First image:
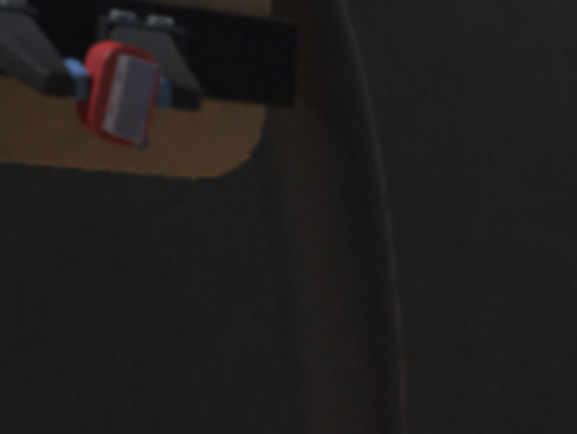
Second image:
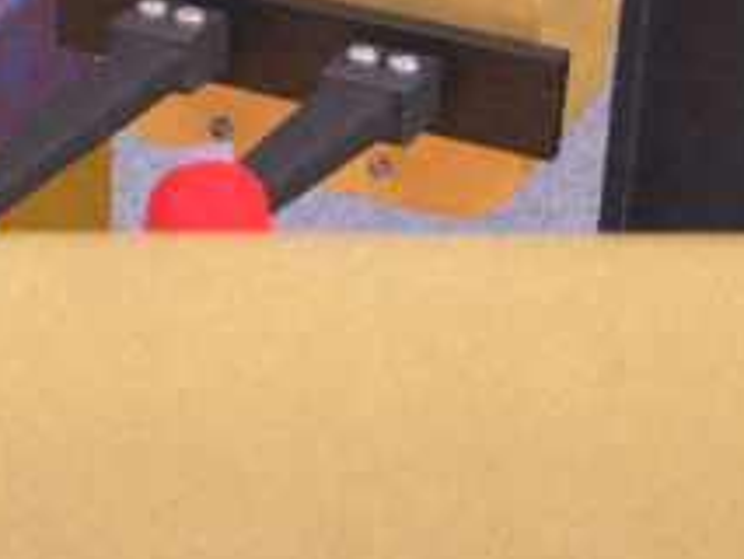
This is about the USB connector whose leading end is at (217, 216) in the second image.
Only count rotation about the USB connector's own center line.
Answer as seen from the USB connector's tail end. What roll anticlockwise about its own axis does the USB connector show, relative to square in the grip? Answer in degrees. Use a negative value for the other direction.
12
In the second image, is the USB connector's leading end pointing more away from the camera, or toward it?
away
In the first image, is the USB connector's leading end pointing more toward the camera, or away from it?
toward
